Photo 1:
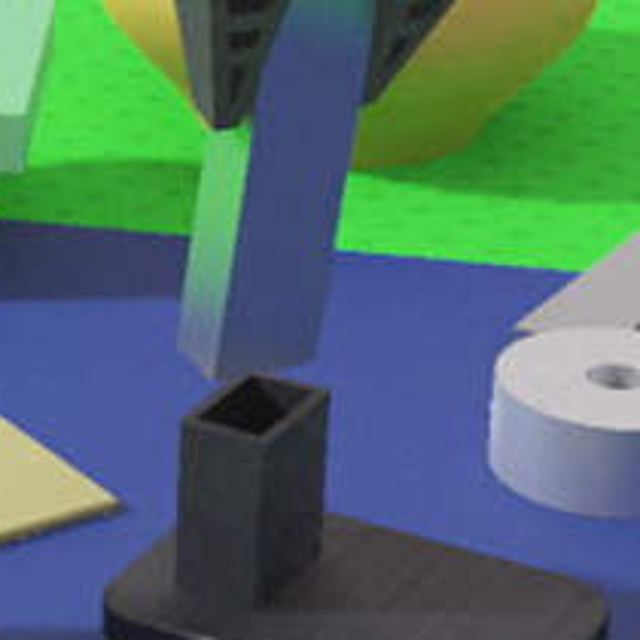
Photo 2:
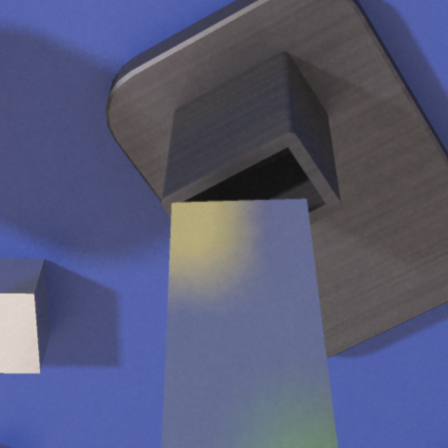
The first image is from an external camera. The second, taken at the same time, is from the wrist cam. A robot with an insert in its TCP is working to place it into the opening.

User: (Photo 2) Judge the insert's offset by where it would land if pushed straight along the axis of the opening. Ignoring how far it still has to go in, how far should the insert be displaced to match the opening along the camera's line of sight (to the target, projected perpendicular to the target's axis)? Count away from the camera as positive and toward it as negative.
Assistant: +1 mm
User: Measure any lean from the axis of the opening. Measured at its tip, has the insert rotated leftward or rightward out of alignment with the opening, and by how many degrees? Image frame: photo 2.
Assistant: Leftward, 2°
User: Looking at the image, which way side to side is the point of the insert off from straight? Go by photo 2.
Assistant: Left
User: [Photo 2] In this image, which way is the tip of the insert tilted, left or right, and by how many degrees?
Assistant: Left, 2 degrees
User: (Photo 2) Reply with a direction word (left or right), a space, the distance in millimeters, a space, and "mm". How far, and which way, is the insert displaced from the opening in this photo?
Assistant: left 2 mm
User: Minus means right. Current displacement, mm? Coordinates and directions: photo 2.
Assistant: 2 mm
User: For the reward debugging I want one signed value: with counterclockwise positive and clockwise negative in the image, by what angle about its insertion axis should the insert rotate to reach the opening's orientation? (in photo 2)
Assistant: 30°
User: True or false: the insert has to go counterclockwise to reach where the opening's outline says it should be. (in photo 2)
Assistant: True.
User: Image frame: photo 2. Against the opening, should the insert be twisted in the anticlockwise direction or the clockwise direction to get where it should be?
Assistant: anticlockwise
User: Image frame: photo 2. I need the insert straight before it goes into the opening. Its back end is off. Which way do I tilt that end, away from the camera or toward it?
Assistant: Toward the camera.
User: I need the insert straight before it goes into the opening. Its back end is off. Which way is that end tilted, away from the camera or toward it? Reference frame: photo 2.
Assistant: Away from the camera.
